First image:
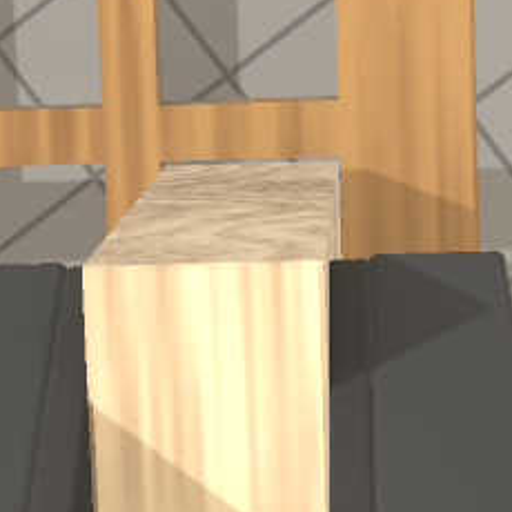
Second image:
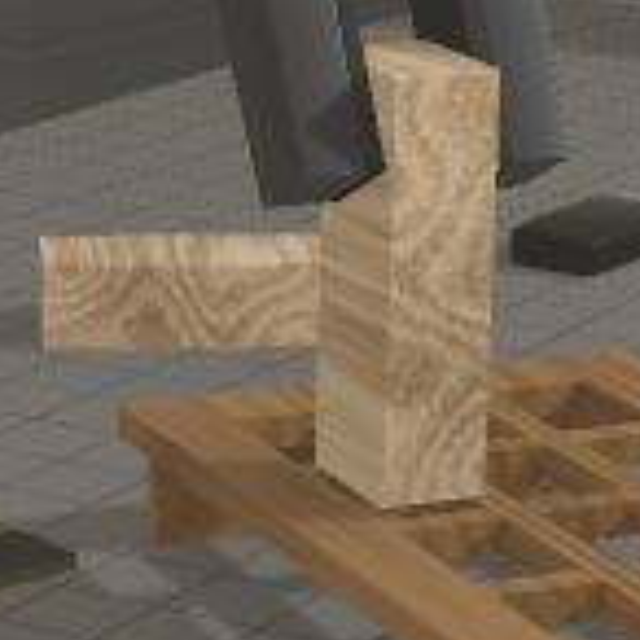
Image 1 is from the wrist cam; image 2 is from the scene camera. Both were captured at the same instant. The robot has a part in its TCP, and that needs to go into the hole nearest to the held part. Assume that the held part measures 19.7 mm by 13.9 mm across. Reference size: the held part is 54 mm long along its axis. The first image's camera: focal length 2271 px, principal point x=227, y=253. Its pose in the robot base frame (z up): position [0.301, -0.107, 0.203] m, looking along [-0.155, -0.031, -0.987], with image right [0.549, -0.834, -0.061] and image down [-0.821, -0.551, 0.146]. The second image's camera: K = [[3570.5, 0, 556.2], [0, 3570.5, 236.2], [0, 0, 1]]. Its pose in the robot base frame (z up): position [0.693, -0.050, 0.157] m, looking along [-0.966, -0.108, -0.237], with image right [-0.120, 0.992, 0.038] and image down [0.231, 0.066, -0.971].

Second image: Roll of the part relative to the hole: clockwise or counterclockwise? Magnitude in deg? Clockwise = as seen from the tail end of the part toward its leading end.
0 deg
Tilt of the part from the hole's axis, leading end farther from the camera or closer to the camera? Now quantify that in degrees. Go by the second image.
0 deg
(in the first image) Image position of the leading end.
x=256, y=283
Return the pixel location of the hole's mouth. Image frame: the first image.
x=254, y=283
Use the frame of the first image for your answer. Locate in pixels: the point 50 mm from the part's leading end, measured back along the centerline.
x=213, y=417
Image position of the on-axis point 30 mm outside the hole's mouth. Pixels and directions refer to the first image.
x=232, y=352
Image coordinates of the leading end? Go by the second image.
x=398, y=481
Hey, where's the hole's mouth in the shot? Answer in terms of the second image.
x=399, y=490
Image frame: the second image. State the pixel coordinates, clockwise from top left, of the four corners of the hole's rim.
x=311, y=473, x=415, y=461, x=488, y=507, x=382, y=521
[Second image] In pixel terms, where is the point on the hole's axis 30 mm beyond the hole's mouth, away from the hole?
x=406, y=258
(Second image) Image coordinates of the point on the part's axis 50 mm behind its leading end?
x=410, y=90
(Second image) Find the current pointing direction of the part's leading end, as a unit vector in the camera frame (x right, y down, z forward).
[-0.04, 0.97, 0.23]
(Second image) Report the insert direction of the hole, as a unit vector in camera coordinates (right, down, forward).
[-0.04, 0.97, 0.24]
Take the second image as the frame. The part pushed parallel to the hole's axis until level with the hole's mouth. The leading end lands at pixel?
x=398, y=490
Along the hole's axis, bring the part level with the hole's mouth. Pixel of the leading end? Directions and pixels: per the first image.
x=256, y=281
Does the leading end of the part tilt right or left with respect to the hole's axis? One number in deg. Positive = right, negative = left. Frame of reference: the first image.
0
